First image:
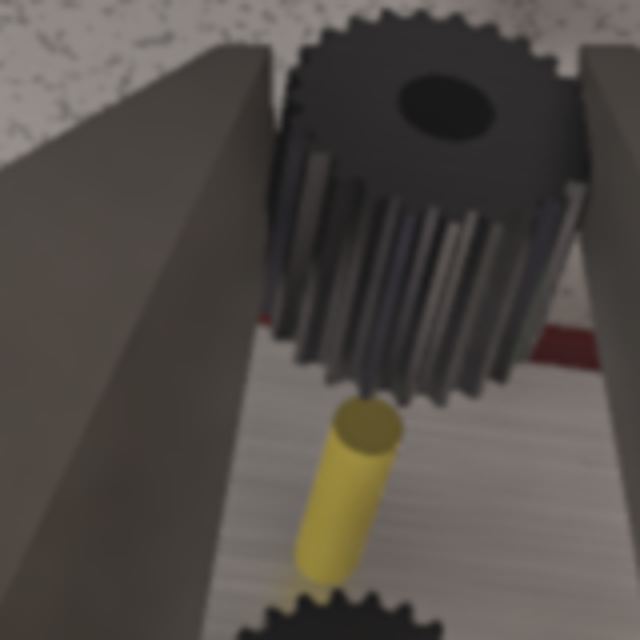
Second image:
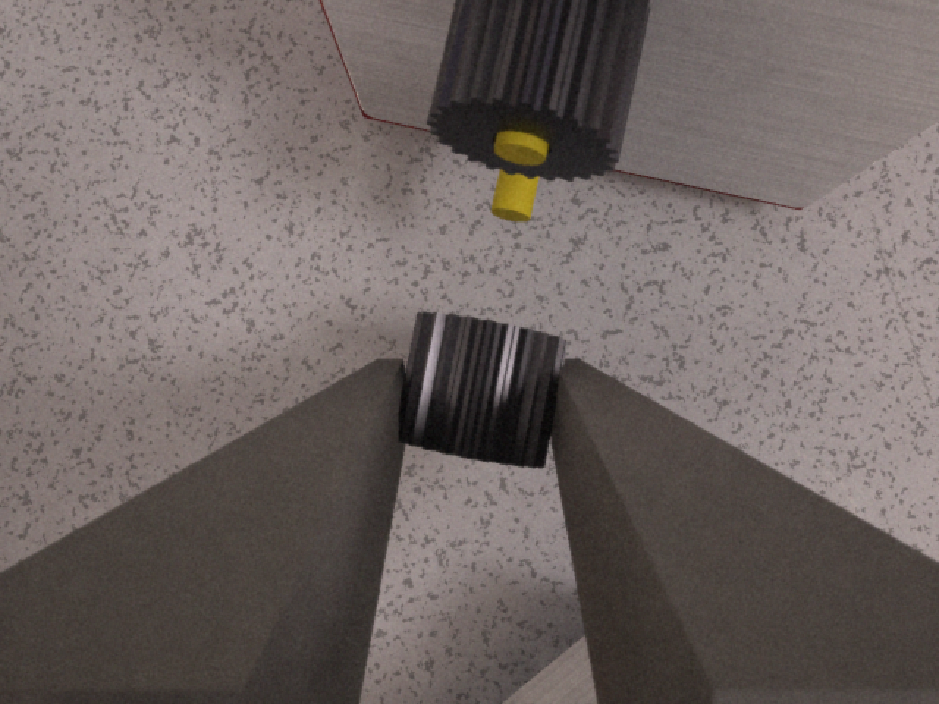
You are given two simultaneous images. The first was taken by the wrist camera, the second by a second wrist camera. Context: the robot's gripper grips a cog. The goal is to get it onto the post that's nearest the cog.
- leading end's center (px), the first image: (399, 288)
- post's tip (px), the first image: (368, 424)
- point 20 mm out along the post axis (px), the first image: (410, 293)
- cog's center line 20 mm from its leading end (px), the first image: (441, 125)
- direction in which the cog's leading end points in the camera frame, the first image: [-0.19, 0.78, 0.60]
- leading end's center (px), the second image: (492, 328)
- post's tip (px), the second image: (510, 215)
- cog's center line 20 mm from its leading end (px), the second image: (470, 441)
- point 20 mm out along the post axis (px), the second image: (486, 324)
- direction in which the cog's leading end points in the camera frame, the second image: [0.19, -0.98, 0.06]
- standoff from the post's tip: 20.5 mm
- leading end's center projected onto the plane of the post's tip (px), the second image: (516, 216)
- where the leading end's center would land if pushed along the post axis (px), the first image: (357, 423)
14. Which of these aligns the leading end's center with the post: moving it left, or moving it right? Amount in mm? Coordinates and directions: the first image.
right, 1.1 mm
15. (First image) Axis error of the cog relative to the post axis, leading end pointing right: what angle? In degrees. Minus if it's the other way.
1.9
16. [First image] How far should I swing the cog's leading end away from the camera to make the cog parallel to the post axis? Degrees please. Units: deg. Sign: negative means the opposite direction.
1.4
